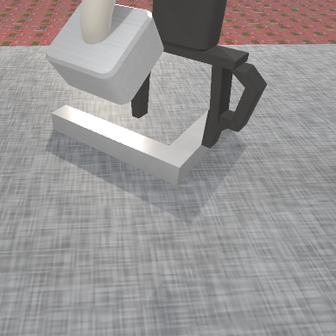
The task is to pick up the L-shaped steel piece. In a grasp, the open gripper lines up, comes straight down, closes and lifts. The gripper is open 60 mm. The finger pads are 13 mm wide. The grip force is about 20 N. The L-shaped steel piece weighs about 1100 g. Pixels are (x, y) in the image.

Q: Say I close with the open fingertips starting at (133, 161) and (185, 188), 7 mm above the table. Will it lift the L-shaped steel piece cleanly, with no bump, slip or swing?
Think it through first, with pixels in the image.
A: Way in: a finger hits the L-shaped steel piece at (137, 146).
Answer: No.
